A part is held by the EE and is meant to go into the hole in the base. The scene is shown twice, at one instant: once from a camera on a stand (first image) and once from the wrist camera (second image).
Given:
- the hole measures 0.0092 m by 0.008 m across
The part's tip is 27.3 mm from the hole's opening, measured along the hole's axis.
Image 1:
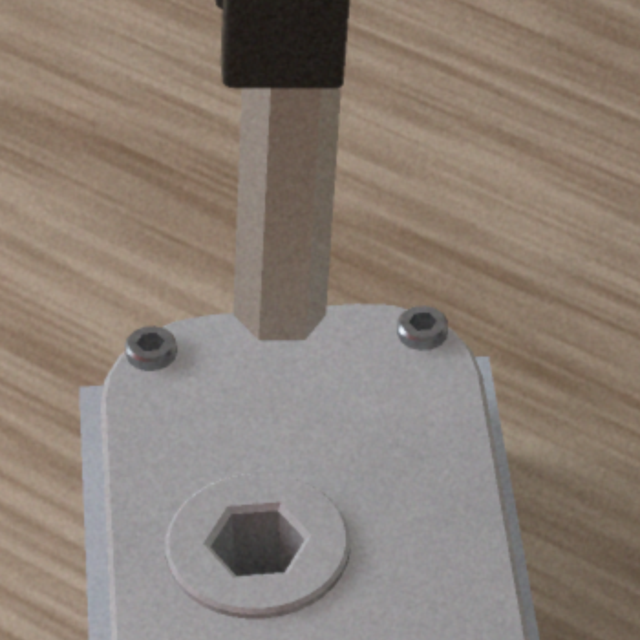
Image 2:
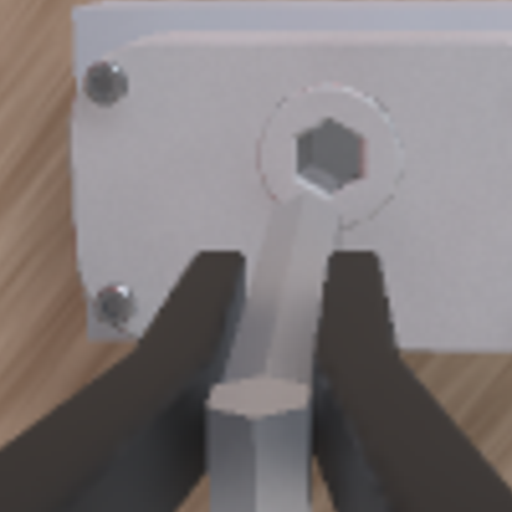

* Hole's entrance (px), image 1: (257, 539)
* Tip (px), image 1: (279, 319)
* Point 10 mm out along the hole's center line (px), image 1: (253, 470)
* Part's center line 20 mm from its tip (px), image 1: (289, 132)
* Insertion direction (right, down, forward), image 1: [0.01, 0.67, 0.75]
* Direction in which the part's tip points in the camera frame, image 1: [-0.06, 0.76, 0.65]
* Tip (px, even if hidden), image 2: (306, 227)
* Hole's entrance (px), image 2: (328, 158)
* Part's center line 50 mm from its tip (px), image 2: (270, 402)
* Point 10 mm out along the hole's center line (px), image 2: (313, 172)
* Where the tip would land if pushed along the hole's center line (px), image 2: (347, 184)
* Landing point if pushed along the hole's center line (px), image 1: (287, 518)
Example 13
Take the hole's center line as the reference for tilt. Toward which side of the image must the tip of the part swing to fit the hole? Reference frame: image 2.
Right
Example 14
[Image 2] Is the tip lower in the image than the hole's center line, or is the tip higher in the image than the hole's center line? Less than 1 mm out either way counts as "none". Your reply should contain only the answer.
Lower
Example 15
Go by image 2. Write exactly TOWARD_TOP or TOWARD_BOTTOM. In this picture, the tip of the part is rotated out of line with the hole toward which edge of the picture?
TOWARD_TOP
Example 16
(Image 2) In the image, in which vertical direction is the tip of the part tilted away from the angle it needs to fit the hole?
Up
